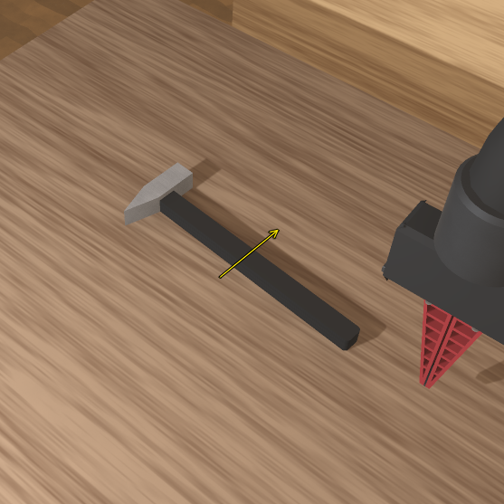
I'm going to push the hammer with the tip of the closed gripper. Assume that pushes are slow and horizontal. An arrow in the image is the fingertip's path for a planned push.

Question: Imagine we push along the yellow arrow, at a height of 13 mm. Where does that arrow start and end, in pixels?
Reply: From (220, 277) to (277, 230)

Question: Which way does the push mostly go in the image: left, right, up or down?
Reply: right

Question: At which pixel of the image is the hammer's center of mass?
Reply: (175, 202)

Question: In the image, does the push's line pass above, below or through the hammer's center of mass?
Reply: Below it

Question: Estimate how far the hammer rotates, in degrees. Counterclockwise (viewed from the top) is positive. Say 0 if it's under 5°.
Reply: 28
